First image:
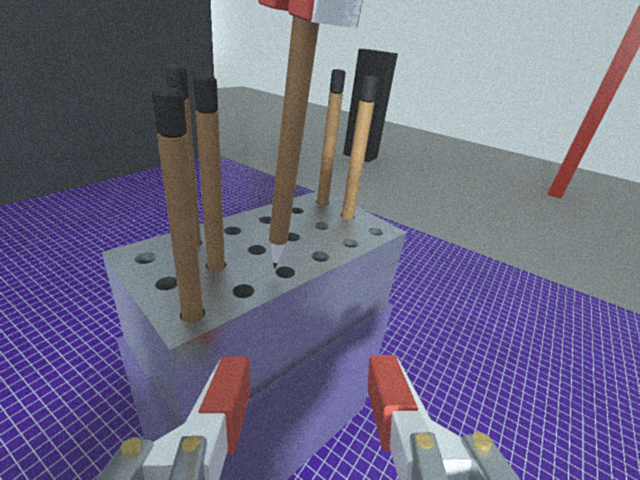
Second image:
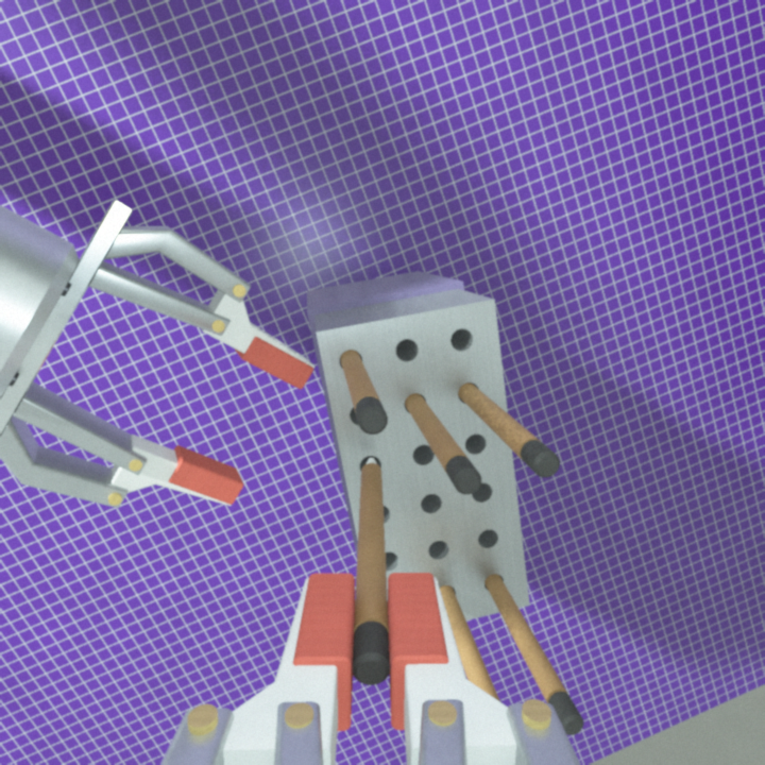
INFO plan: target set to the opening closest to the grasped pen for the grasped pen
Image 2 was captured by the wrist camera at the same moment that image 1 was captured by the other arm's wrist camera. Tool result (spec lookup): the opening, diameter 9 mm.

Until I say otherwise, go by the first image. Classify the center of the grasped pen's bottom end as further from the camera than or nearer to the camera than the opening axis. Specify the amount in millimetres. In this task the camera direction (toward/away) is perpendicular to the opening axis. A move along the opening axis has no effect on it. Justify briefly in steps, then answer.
The first image: leading end at [274, 268], opening at [285, 272]
The second image: leading end at [371, 456], opening at [370, 466]
Let g be the gap along the axis, d the offset away from the first image's camera, and s the offset to the right in the first image
s ≈ -4.9 mm
In the first image it looks 1.5 mm out along the axis: 0.8 g + 0.6 d + 0.01 s = 1.5
In the second image it looks 1.4 mm across the axis (right is positive): 0.71 d - 0.71 s = 1.4
Solving: g = 4.1 mm, d = -2.9 mm
So: 2.9 mm nearer
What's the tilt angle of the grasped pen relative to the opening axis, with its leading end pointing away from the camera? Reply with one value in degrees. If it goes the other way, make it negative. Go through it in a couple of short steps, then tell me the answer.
If it were straight, the grasped pen would be seen about 54° from end-on
It's seen about 48° from end-on
Its back end leans 54 - 48 = 6° nearer to the camera, so its leading end points further from the camera
So: 6
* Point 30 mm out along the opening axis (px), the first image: [289, 213]
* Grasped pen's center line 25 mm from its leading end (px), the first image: [280, 221]
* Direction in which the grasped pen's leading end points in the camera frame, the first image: [-0.17, 0.79, 0.59]
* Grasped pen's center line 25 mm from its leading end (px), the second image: [371, 482]
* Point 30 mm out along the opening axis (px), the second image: [379, 497]
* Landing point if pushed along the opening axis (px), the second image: [370, 453]
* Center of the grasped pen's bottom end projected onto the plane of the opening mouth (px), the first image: [274, 275]
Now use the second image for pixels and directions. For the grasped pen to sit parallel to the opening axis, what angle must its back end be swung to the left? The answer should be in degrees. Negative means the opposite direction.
-6
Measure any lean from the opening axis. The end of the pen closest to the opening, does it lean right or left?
It leans right.
